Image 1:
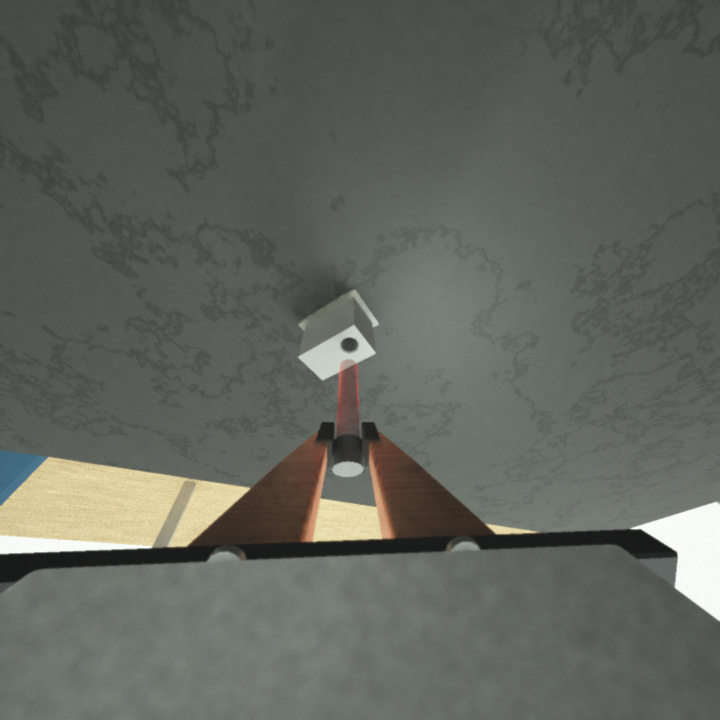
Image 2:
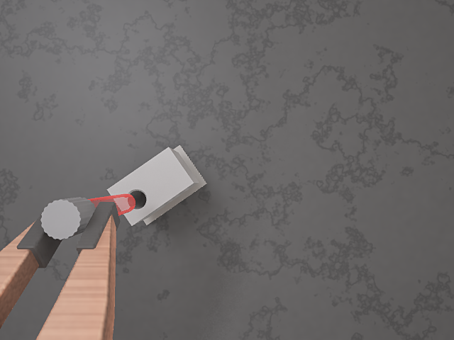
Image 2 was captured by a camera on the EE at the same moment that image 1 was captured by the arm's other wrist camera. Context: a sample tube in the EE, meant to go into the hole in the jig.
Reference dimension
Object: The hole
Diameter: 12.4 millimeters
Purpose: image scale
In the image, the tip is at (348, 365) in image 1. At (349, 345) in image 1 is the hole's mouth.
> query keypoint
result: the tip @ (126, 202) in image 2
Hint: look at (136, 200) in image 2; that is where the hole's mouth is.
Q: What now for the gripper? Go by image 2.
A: It's lined up and straight, so guide it straight in.
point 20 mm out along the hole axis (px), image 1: (349, 363)
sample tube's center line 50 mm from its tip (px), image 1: (348, 431)
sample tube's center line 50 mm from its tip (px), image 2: (86, 212)
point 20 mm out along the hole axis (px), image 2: (126, 202)
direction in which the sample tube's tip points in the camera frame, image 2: [0.00, 0.04, 1.00]
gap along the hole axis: 22 mm
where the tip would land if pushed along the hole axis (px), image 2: (137, 200)
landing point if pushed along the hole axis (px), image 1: (348, 345)
